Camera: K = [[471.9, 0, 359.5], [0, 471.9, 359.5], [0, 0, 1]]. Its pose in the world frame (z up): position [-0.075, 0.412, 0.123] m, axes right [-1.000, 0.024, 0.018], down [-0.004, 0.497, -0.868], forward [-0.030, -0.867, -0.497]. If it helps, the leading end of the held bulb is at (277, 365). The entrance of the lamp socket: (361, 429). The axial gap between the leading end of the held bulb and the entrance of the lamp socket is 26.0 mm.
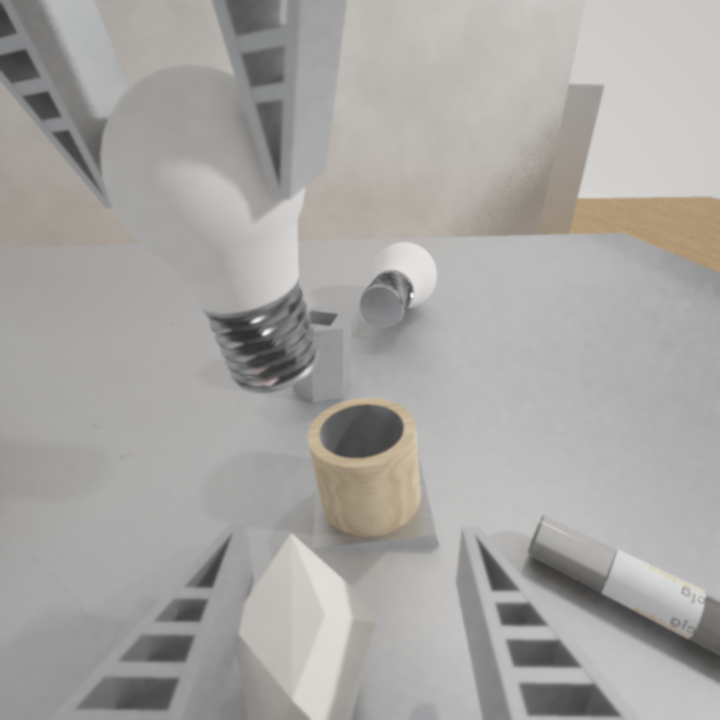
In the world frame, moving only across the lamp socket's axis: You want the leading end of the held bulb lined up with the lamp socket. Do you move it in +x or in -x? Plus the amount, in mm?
-x, 21 mm
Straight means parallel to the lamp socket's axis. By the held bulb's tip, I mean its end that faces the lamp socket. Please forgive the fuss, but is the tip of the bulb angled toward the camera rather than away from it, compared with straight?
No
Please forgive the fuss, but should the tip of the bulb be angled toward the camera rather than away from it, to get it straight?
Yes
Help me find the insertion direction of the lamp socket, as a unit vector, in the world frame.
[-0.13, 0.00, -0.99]
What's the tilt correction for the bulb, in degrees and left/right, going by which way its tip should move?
5° left
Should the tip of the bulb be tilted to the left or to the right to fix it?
The tip should be tilted to the left.
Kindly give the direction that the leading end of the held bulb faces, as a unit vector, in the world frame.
[-0.19, -0.13, -0.97]
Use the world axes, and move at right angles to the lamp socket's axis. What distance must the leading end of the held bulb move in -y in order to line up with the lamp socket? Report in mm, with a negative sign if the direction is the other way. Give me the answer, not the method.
0
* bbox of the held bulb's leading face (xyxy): [236, 341, 317, 393]
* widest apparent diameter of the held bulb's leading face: 83 px
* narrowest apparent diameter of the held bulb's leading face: 47 px
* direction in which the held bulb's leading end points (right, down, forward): [0.17, 0.78, 0.60]
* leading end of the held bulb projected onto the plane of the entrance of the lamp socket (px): (293, 436)
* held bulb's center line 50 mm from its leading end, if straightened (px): (234, 182)
